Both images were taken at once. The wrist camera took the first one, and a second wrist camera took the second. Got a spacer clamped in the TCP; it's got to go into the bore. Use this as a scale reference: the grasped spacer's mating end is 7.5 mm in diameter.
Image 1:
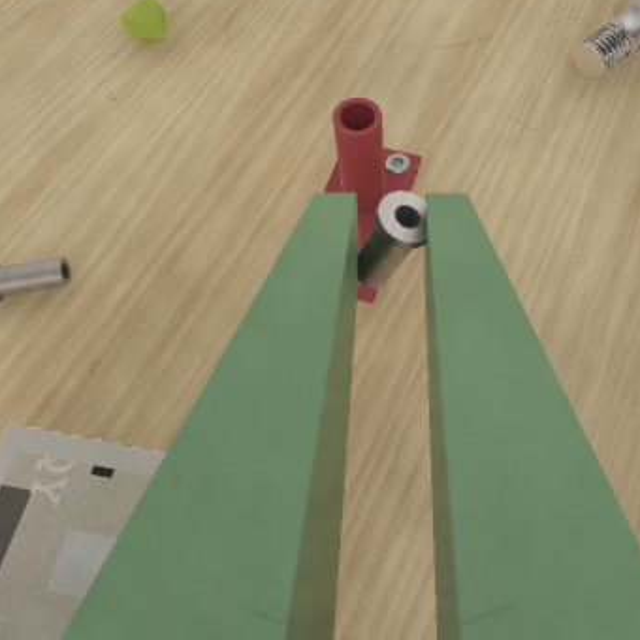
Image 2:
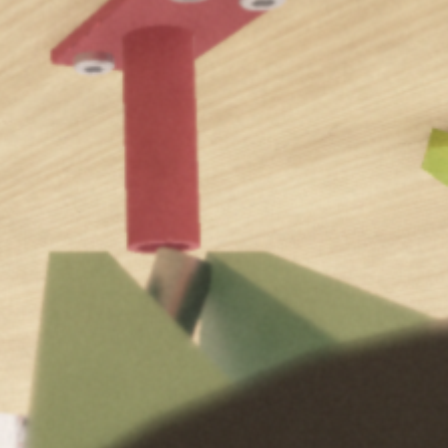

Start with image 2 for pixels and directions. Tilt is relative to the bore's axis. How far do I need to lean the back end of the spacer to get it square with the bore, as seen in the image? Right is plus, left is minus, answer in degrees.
20°

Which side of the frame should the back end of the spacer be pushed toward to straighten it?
Right

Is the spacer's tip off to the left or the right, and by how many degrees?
The right, 20°

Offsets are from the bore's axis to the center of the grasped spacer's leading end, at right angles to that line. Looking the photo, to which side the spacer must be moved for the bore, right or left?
Left

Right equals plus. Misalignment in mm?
3.2 mm

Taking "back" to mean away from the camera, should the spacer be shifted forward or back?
back
